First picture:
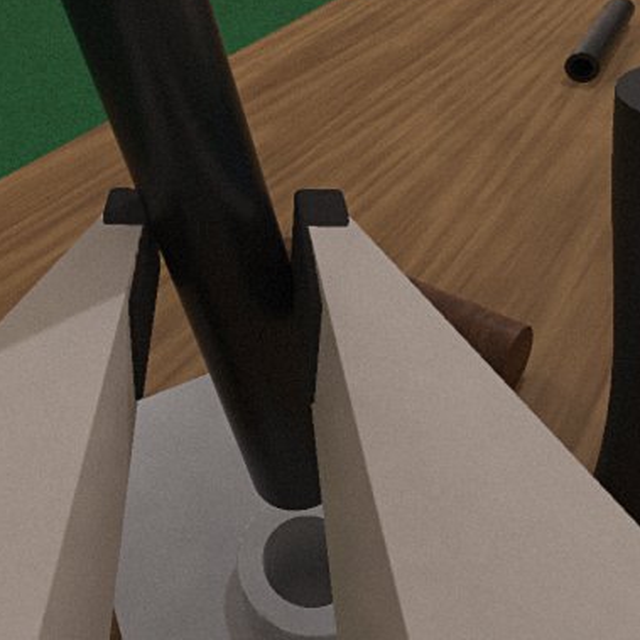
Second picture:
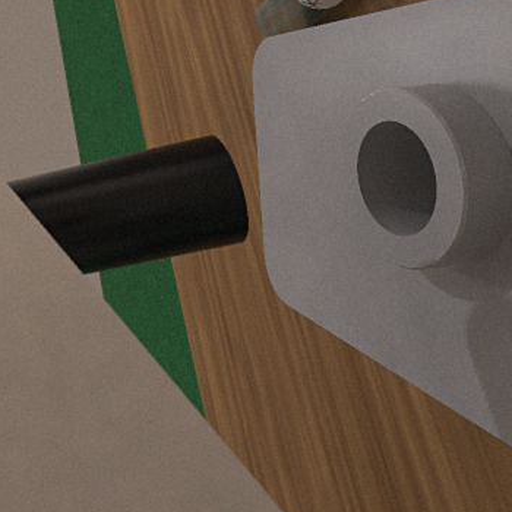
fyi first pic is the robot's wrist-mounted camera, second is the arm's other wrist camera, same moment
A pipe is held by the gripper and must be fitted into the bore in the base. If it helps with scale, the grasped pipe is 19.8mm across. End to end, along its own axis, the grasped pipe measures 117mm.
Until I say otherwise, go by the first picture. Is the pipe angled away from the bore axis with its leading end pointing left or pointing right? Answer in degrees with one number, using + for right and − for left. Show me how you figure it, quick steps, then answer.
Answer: Leading end at [299, 464]
50 mm back along its center line: [229, 265]
If it were straight, that would be at [276, 259]
The difference has a component of 47.8 px left
At about 5.98 px/mm, that's 47.8 / 5.98 = 8.0 mm
Its back end leans asin(8.0 / 50) = 9° that way, so its leading end points right
Answer: 9
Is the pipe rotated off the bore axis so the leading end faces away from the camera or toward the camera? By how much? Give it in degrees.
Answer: 0°
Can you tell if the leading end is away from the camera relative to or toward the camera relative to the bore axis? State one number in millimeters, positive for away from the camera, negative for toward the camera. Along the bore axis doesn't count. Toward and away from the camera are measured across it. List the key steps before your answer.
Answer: The first picture: leading end at [299, 464], bore at [309, 559]
The second picture: leading end at [224, 188], bore at [393, 178]
Let g be the gap along the axis, d the offset away from the first picture's camera, and s the offset to the right in the first picture
s ≈ 0.1 mm
In the first picture it looks 16.1 mm out along the axis: 0.54 g + 0.84 d = 16.1
In the second picture it looks 24.1 mm out along the axis: 0.85 g + 0.45 d - 0.29 s = 24.1
Solving: g = 27.7 mm, d = 1.4 mm
Answer: 1.4
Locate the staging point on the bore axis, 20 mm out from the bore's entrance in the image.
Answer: [302, 496]
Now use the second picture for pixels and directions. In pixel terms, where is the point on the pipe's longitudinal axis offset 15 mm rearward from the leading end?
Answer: [139, 206]
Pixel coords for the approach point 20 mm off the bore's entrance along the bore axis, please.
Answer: [273, 188]
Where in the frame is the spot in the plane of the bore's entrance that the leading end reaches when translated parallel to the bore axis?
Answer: [388, 174]
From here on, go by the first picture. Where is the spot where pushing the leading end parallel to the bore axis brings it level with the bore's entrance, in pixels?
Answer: [308, 552]
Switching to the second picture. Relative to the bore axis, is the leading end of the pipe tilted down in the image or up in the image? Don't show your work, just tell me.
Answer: Up
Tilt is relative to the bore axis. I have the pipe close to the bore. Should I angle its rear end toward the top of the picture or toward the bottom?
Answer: Top
